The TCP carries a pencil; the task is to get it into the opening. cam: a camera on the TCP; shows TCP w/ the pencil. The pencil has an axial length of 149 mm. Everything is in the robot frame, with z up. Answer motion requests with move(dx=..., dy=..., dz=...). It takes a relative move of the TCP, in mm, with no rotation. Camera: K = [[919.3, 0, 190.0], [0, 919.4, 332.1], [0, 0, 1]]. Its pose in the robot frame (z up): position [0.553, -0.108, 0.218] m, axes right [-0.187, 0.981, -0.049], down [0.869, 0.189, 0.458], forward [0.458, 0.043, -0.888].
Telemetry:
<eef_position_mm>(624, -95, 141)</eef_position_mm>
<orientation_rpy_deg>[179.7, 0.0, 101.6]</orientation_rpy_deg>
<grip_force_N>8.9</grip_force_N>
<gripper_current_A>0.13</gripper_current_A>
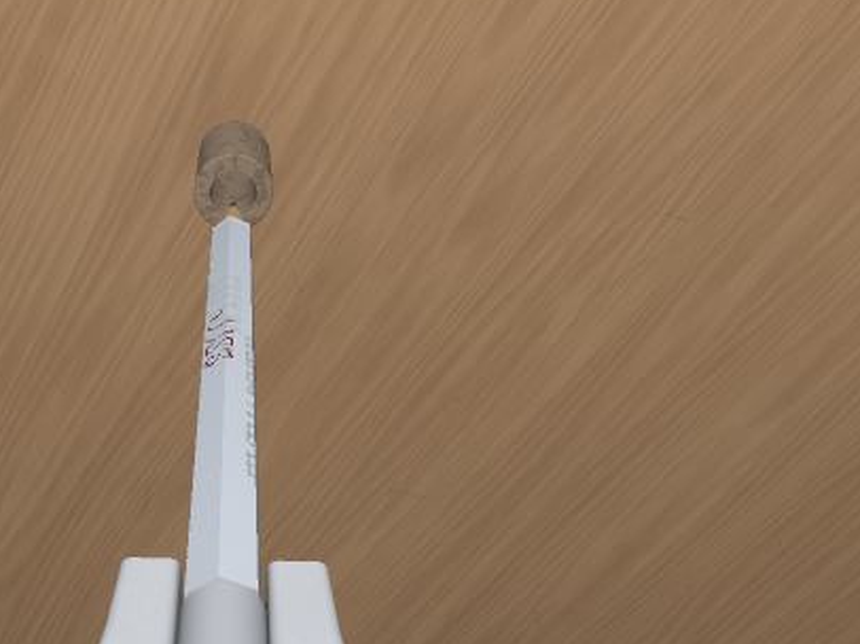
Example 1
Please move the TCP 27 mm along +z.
move(dx=0, dy=0, dz=27)

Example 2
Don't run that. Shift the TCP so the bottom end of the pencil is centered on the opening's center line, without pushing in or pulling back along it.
move(dx=0, dy=0, dz=0)
